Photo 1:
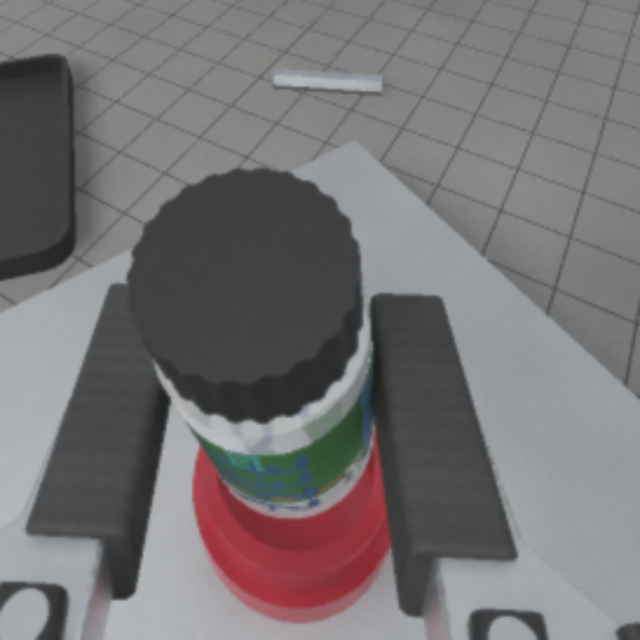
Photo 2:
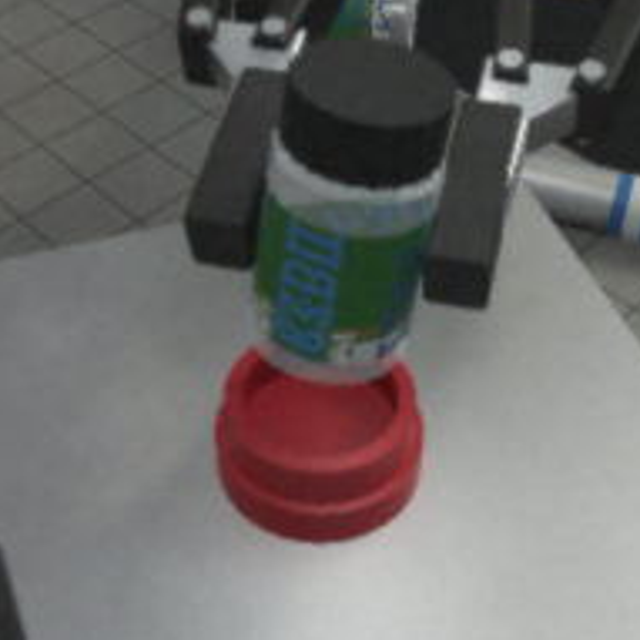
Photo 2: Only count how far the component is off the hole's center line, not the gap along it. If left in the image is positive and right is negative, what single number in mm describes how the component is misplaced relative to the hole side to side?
-0.8 mm
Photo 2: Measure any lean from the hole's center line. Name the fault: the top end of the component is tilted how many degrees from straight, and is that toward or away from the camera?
5 degrees away from the camera
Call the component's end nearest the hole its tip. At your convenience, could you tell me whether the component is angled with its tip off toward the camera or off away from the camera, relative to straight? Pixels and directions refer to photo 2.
Toward
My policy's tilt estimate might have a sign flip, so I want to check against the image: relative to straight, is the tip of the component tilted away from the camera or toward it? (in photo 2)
The tip is tilted toward the camera.
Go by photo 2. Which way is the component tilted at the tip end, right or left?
Left
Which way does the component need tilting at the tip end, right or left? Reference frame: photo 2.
Right
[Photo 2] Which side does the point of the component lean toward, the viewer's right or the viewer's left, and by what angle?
The viewer's left, 7°
